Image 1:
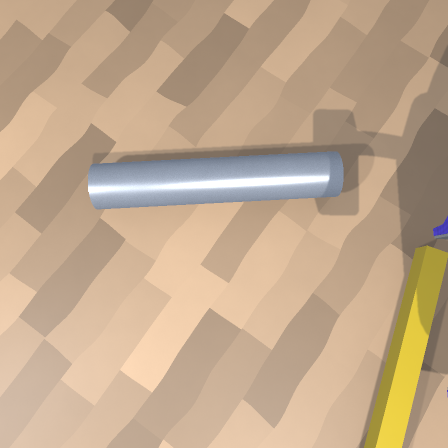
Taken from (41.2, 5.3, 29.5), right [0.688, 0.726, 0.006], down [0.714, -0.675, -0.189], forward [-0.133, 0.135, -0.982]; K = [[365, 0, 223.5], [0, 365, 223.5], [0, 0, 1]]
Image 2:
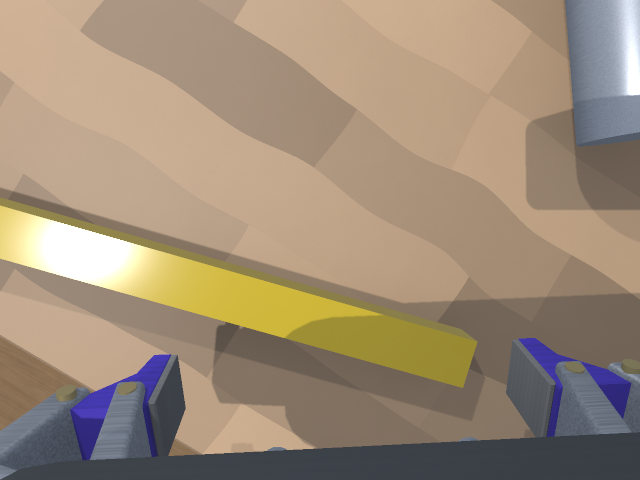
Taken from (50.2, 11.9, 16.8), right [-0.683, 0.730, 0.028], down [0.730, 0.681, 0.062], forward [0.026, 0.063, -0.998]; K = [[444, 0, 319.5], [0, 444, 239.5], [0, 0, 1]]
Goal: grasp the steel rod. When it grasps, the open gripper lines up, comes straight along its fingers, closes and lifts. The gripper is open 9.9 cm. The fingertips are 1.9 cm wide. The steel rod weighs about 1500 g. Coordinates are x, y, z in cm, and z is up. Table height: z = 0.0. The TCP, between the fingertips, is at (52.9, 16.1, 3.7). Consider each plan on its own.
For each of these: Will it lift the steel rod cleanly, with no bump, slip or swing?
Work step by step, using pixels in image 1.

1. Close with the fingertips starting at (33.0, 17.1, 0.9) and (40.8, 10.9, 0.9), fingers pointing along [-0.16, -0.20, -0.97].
Open fingertips: (256, 124) and (269, 240)
Their height above the table: 0.9 cm
Way in: clear.
The fingers overlap it by 3.0 cm from their tips.
Width at the pads: 3.5 cm
Once gripped, the pads press on it head-on.
Weight: about 1500 g
Center of mass: (216, 180)
That's more twist than the pads can resist.
Answer: No

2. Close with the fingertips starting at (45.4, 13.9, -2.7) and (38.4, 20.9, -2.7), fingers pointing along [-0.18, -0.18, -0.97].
Open fingertips: (325, 261) and (322, 155)
Their height above the table: -2.7 cm
Way in: a finger hits the table at (350, 136).
Answer: No
